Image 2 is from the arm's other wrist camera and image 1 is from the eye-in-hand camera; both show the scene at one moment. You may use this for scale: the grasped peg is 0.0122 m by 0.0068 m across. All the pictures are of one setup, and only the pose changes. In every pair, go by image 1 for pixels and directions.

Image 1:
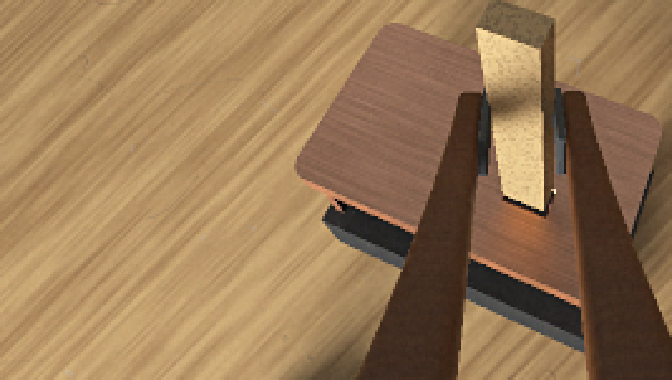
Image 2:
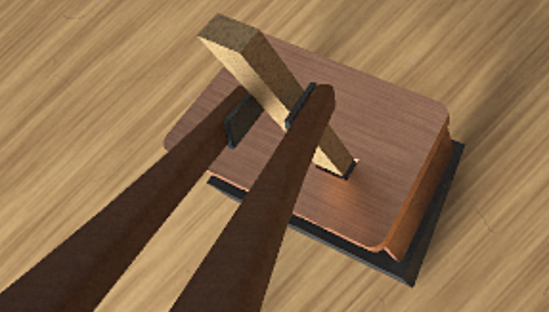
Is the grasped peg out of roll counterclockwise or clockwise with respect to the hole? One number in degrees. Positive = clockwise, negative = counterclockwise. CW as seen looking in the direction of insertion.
0.0
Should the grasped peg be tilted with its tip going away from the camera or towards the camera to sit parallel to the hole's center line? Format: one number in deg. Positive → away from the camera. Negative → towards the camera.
0.0
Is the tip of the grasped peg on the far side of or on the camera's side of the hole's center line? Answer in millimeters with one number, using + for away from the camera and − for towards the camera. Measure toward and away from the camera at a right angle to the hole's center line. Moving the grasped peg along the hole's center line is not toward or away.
0
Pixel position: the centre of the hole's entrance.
(529, 195)
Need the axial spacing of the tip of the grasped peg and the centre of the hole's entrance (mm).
3 mm

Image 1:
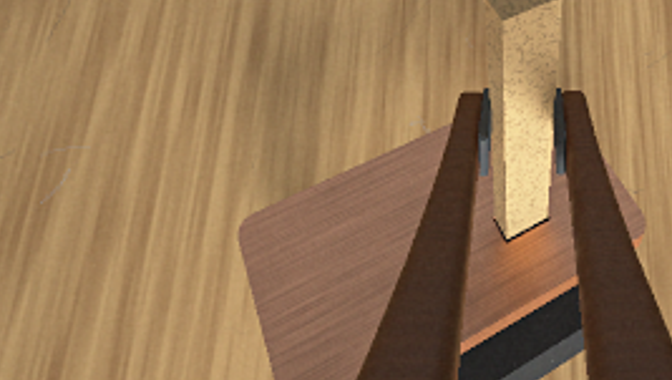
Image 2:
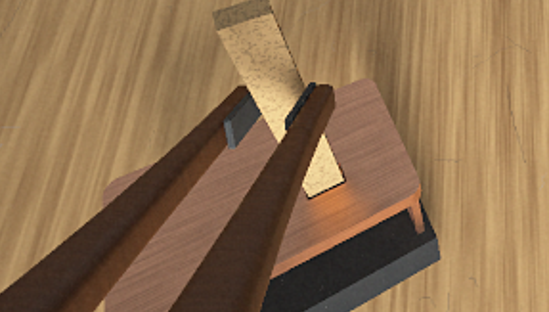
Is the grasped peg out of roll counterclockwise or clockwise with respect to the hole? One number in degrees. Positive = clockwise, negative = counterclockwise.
0.0
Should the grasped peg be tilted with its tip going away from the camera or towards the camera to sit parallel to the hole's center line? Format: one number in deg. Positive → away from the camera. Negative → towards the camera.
-0.1
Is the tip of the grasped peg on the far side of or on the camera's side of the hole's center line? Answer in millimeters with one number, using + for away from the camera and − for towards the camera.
0
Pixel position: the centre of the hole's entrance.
(521, 218)
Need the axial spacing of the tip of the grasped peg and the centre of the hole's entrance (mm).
0 mm

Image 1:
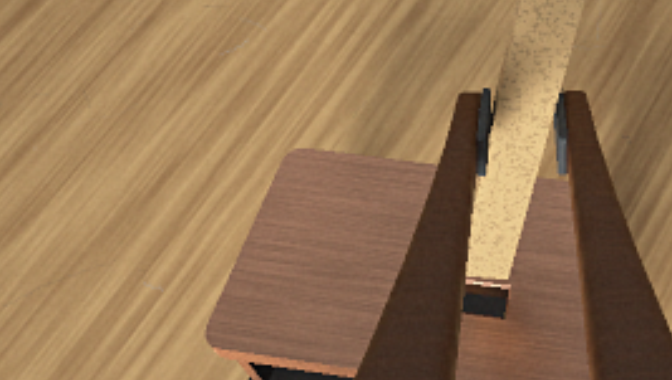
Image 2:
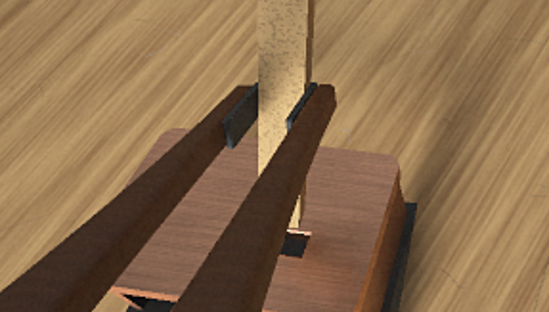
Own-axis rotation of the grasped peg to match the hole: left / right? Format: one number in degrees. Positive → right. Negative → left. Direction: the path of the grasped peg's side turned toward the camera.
-8.6
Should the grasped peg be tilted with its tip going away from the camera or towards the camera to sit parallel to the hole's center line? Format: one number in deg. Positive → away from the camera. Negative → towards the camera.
14.0
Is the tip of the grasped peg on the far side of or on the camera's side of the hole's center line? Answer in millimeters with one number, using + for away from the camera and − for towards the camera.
3
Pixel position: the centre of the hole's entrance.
(482, 299)
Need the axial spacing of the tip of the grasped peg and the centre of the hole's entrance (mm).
12 mm

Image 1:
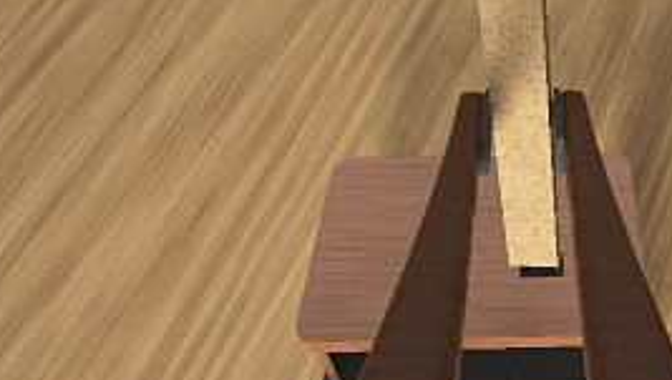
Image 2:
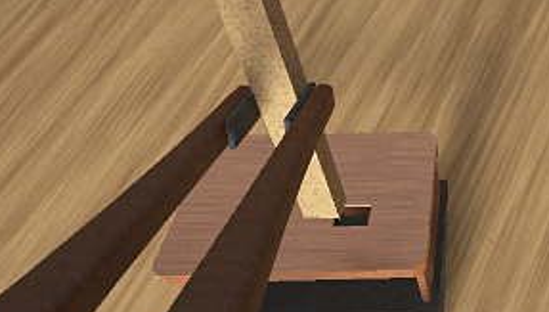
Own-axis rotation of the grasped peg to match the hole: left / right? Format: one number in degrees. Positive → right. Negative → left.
6.1
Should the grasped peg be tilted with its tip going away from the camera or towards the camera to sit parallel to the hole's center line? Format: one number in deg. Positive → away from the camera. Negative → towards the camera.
9.1
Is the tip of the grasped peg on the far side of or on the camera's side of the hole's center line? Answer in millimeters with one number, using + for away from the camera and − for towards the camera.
-9
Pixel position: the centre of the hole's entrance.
(541, 263)
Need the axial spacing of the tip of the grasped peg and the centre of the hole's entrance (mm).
25 mm

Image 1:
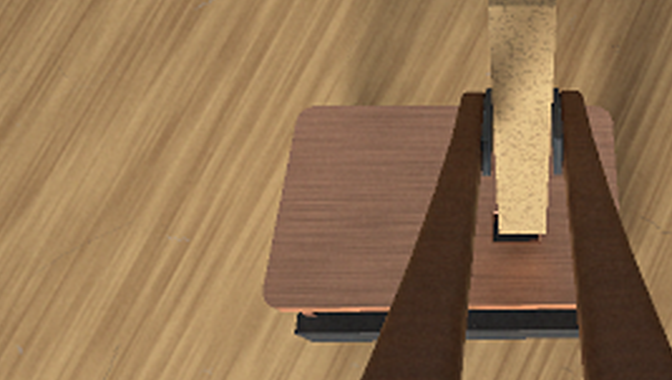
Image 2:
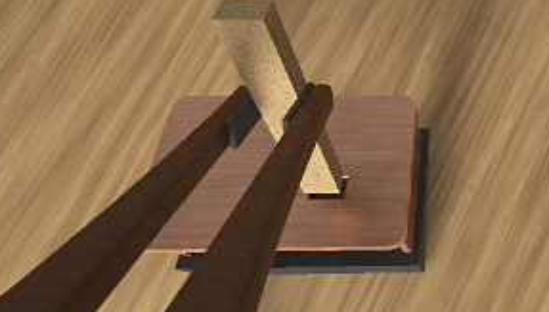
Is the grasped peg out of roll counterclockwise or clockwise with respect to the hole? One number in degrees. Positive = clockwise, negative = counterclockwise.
0.5
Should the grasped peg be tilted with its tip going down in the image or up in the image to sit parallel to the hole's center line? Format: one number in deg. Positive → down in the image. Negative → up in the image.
-12.5
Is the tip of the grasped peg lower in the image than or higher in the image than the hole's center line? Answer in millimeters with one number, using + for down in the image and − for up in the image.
1
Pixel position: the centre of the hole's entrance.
(516, 227)
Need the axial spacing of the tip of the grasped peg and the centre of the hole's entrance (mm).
11 mm
